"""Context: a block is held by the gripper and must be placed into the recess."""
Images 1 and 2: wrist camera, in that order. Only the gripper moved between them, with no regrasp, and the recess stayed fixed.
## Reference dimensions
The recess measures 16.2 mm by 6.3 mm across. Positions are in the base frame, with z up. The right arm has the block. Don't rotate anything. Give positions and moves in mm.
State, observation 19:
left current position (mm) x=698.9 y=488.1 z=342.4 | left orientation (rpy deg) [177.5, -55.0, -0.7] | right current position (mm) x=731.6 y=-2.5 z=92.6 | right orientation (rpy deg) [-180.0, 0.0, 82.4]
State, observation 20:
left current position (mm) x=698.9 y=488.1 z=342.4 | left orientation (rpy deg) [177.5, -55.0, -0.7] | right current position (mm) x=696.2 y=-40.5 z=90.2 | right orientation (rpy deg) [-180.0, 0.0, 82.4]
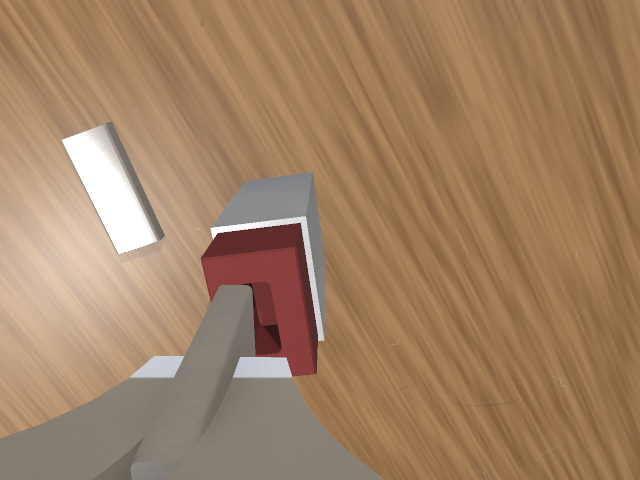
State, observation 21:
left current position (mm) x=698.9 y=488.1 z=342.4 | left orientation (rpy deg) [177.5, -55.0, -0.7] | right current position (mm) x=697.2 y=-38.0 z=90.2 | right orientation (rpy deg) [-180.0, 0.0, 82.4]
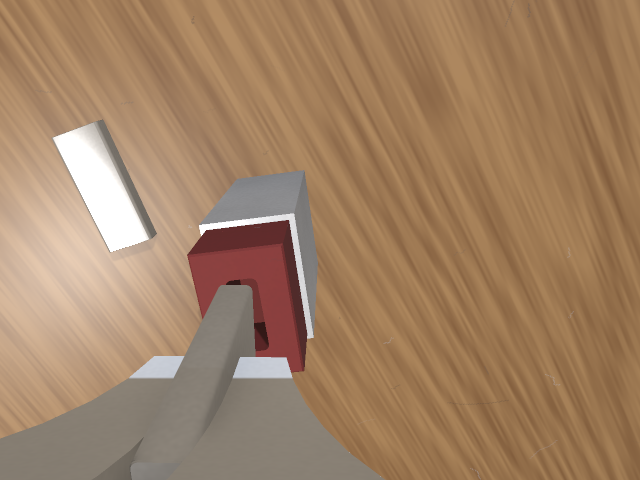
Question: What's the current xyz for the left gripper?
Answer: x=698.9 y=488.1 z=342.4

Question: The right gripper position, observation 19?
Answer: x=731.6 y=-2.5 z=92.6
